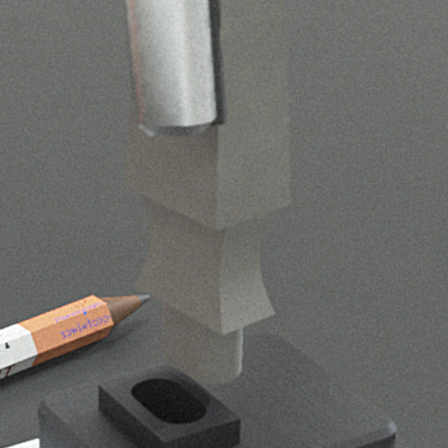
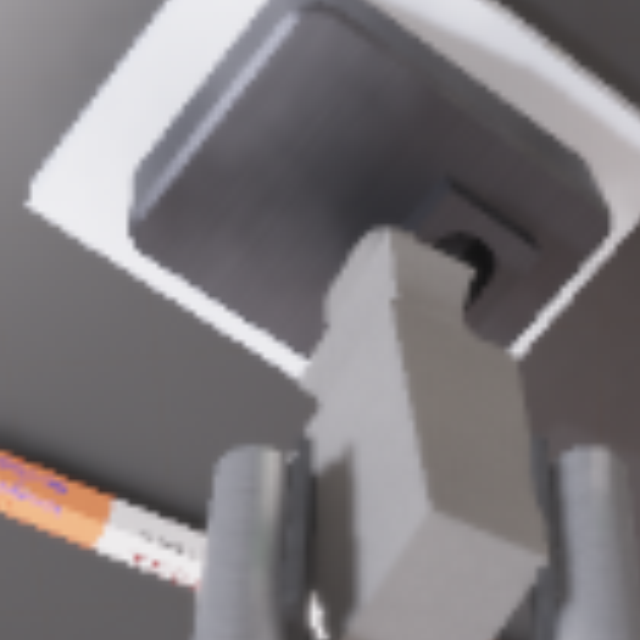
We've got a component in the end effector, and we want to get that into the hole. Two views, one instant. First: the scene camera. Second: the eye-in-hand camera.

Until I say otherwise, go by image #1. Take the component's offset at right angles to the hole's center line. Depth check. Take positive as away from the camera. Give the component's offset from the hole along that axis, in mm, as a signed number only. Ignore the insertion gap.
+6.3
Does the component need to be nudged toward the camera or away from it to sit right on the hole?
Toward it
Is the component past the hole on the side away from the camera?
Yes
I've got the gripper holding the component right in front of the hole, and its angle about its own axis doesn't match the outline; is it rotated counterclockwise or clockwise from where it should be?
It's rotated 8.8° counterclockwise from where it should be.
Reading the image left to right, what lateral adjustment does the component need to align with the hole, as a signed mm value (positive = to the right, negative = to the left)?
-4.6 mm
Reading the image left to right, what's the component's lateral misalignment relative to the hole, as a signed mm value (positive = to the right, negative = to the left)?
+4.6 mm
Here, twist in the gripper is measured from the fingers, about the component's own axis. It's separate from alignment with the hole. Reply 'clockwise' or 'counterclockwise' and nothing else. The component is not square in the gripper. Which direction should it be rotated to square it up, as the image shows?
counterclockwise
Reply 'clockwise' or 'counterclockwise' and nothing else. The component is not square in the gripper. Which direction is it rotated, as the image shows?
clockwise
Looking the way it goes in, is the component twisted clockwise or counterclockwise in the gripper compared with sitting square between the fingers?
It's twisted clockwise in the gripper.
